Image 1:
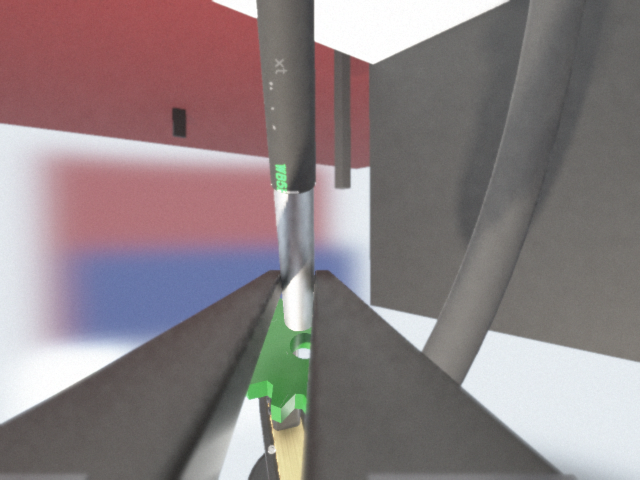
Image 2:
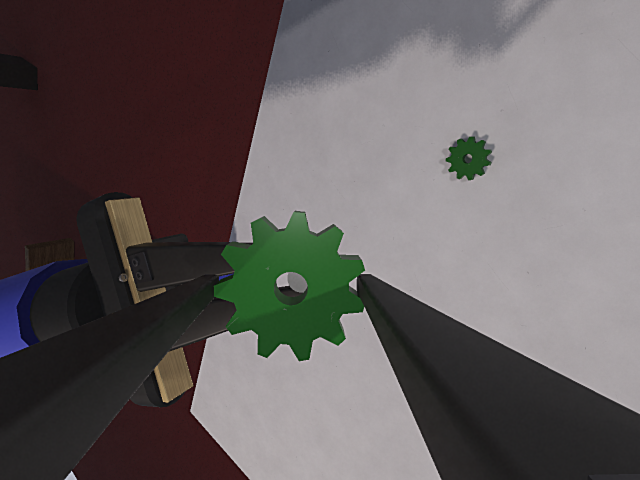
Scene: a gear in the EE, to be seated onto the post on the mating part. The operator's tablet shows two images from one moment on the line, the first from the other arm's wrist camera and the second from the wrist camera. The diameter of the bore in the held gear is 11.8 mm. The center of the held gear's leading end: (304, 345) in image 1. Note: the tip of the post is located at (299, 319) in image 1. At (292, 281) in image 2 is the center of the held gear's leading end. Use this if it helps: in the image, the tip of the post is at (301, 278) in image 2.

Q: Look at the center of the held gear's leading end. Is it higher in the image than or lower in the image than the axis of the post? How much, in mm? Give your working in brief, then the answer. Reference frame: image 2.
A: Leading end at (292, 281), post at (301, 278)
Gap along the axis ≈ 13.1 mm
Pushed straight on, it lands at (296, 275)
Its miss has a component of 2.8 px toward the top of the picture
Scale that way ≈ 2.42 px/mm
Offset = 2.8 / 2.42 = 1.2 mm
Answer: 1.2 mm higher
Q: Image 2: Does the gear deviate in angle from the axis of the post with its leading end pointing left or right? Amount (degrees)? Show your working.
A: Leading end at (292, 281)
10 mm back along its center line: (290, 288)
If it were straight, that would be at (288, 286)
The difference has a component of 2.2 px right
At about 2.87 px/mm, that's 2.2 / 2.87 = 0.8 mm
Its rear end leans asin(0.8 / 10) = 5° that way, so its leading end points left
Answer: 5 degrees left
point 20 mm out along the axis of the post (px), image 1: (301, 353)
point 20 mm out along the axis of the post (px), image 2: (295, 288)
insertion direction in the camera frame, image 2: [0.06, -0.07, 1.00]
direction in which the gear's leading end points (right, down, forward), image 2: [-0.02, -0.12, 0.99]
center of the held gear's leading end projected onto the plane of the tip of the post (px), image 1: (303, 322)
